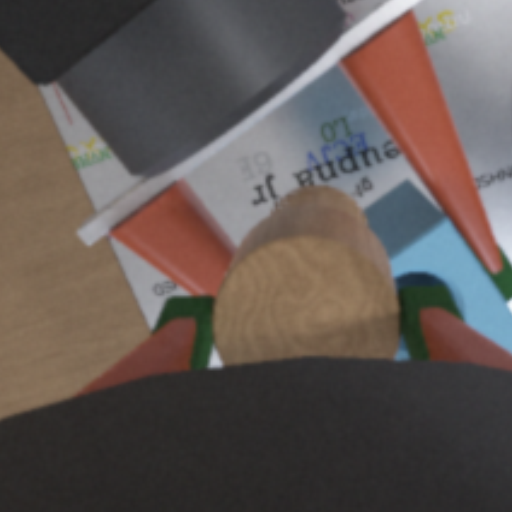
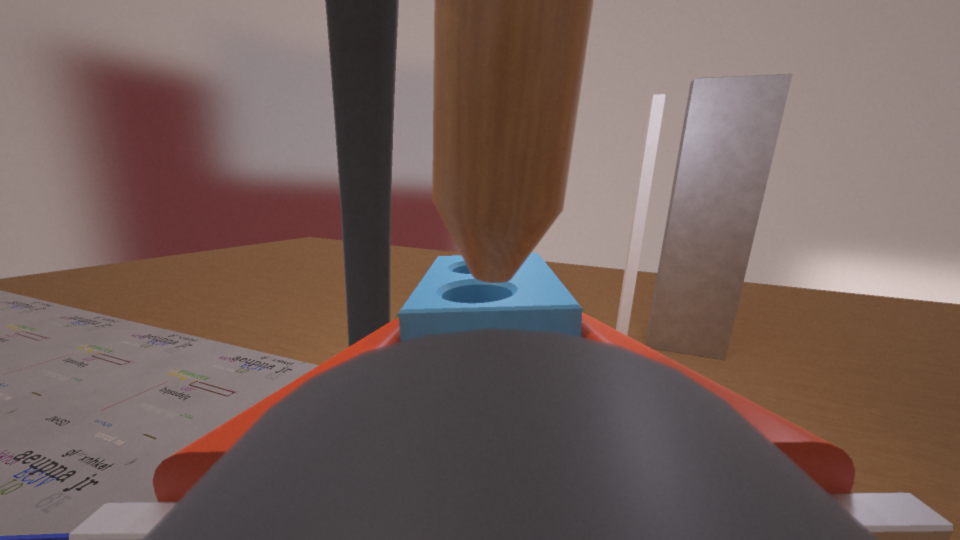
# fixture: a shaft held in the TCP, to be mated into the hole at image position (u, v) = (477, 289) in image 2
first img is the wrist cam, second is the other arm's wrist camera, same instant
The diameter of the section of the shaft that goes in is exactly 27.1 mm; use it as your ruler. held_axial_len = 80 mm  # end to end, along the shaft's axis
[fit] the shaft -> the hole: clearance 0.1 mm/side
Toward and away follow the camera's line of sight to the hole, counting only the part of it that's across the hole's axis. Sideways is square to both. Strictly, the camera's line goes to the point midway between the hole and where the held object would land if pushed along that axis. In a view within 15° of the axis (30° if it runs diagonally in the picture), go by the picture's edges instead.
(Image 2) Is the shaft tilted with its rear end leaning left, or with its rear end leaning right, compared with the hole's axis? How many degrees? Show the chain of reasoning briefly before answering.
Leading end at (492, 275)
50 mm back along its center line: (512, 7)
If it were straight, that would be at (485, 20)
The difference has a component of 25.9 px right
At about 5.5 px/mm, that's 25.9 / 5.5 = 4.7 mm
Its rear end leans asin(4.7 / 50) = 5° that way, so its leading end points left
So: 5° right

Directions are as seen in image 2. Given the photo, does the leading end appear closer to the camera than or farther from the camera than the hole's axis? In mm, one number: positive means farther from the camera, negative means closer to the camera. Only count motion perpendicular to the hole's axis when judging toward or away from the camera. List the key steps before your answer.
Image 2: leading end at (492, 275), hole at (477, 289)
Image 1: leading end at (318, 220), hole at (415, 314)
Let g be the gap along the axis, d the offset away from image 2's camera, and s the offset to the right in image 2
s ≈ 4.4 mm
In image 2 it looks 3.0 mm out along the axis: 0.95 g + 0.3 d - 0.01 s = 3.0
In image 1 it looks -35.4 mm out along the axis: 0.43 g + 0.9 d + 0.1 s = -35.4
Solving: g = 18.6 mm, d = -48.7 mm
So: -48.7

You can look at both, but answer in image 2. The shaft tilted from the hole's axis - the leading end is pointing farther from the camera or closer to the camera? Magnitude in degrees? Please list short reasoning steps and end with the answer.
Leading end at (492, 275)
50 mm back along its center line: (512, 7)
If it were straight, that would be at (485, 20)
The difference has a component of 14.4 px closer to the camera
At about 2.84 px/mm, that's 14.4 / 2.84 = 5.1 mm
Its rear end leans asin(5.1 / 50) = 6° that way, so its leading end points farther from the camera
So: 6° farther
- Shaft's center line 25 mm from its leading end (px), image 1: (315, 244)
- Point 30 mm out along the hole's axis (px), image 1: (440, 355)
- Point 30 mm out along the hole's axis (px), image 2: (473, 210)
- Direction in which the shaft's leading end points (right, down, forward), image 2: [-0.06, 0.94, 0.34]
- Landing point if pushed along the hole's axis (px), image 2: (494, 349)
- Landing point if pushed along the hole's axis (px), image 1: (312, 204)
